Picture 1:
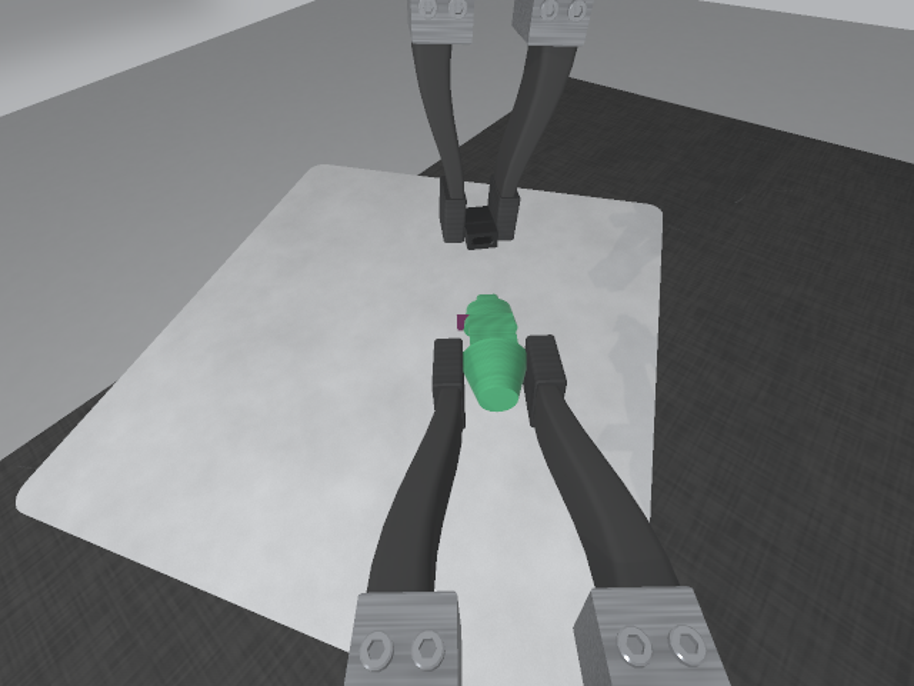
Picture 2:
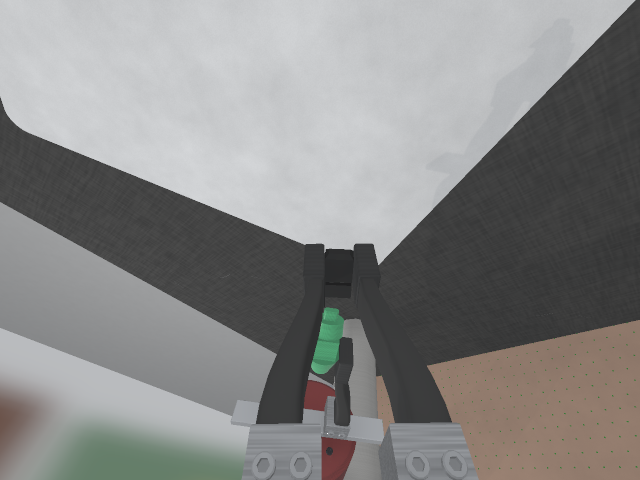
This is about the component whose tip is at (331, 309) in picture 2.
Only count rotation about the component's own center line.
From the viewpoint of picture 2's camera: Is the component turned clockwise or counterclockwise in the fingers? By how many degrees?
0 degrees
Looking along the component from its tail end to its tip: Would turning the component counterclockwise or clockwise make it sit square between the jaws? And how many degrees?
0 degrees
